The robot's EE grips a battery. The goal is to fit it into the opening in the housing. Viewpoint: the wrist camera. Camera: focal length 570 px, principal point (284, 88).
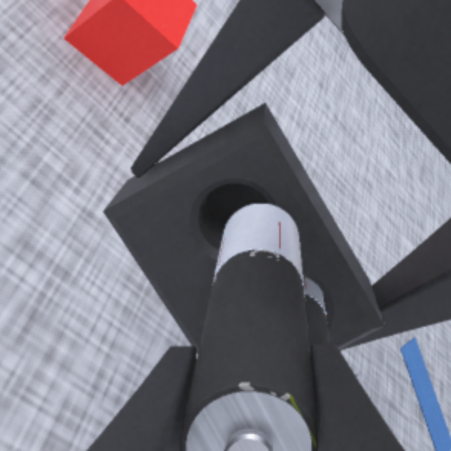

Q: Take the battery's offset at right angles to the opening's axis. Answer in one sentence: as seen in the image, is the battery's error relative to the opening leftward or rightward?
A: Its error is rightward.
